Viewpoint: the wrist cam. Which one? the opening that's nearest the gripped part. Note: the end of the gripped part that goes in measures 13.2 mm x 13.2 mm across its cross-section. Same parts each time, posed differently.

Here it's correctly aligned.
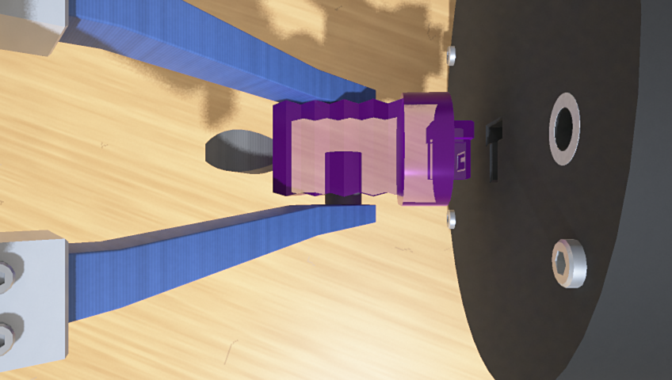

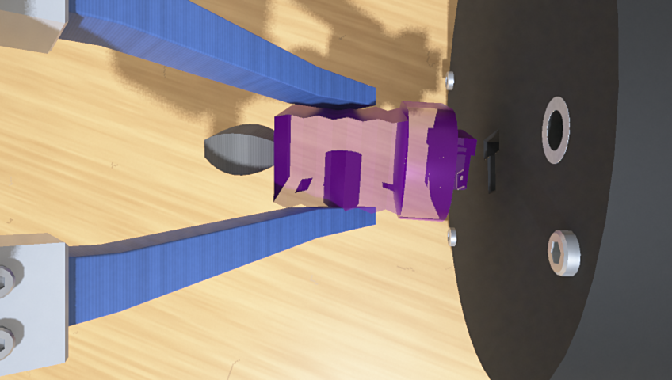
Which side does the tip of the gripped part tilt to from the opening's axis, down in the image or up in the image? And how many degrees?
down, 4 deg
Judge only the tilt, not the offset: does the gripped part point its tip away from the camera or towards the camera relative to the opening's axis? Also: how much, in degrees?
away, 2 deg
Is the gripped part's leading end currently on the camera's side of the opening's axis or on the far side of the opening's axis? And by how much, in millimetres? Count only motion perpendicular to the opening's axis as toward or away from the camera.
camera's side, 4.4 mm
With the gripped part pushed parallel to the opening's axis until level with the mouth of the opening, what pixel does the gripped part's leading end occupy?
(496,160)
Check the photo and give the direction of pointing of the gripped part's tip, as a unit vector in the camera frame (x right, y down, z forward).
[1.00, 0.06, -0.05]

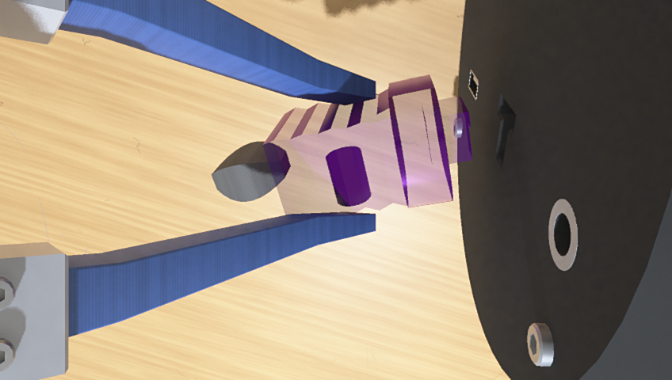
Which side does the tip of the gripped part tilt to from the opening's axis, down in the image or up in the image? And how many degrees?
up, 11 deg
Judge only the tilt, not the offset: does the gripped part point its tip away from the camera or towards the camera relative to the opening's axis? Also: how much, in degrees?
towards, 4 deg
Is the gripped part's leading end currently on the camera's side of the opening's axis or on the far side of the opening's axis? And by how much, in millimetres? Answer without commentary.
far side, 1.4 mm
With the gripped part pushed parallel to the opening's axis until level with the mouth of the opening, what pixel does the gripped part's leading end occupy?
(501,129)
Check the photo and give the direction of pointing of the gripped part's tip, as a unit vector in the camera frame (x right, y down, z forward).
[0.97, -0.16, -0.20]

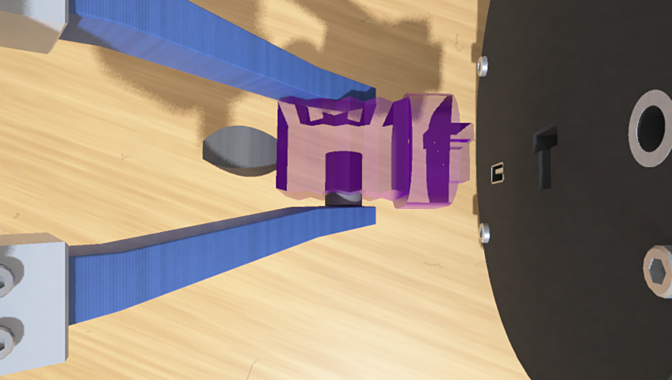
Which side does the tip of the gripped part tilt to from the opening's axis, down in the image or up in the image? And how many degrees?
down, 1 deg
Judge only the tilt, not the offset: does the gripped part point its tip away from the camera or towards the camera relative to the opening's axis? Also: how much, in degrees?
away, 5 deg
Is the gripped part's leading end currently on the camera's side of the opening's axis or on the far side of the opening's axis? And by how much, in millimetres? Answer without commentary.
far side, 5.6 mm
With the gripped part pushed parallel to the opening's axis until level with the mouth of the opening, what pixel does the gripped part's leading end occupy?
(535,155)
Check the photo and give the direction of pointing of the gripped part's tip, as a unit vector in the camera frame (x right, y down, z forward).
[1.00, 0.01, 0.01]

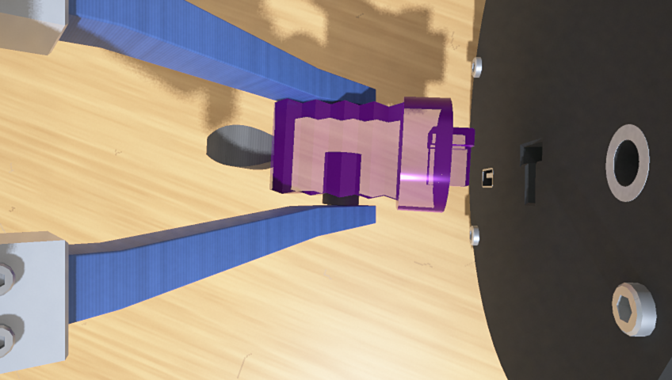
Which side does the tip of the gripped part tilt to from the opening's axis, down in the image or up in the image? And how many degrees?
down, 2 deg
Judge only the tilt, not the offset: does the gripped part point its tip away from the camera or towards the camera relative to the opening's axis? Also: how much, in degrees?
towards, 1 deg
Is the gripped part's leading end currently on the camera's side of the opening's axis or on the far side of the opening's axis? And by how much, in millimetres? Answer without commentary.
far side, 3.3 mm
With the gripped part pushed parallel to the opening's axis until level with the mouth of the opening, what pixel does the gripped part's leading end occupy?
(525,159)
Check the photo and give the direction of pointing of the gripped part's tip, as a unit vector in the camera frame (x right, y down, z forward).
[0.99, 0.06, -0.11]

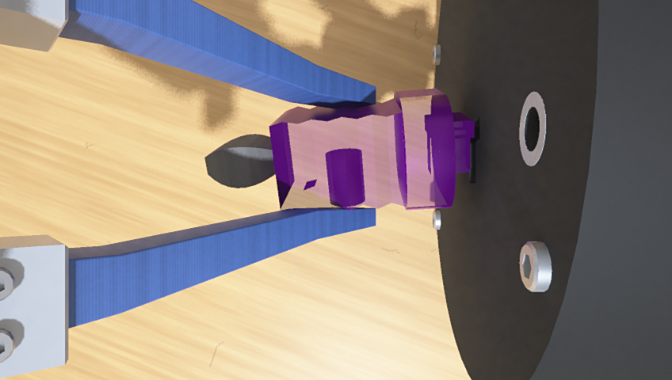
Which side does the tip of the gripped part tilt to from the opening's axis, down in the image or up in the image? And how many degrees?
up, 4 deg
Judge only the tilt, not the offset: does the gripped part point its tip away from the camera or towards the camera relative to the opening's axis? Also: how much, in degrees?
away, 1 deg
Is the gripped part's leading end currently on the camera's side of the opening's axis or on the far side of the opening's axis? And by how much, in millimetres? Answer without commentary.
far side, 2.3 mm
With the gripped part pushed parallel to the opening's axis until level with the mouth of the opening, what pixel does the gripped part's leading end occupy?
(470,143)
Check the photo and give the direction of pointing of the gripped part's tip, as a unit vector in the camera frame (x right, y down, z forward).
[0.99, -0.07, -0.08]
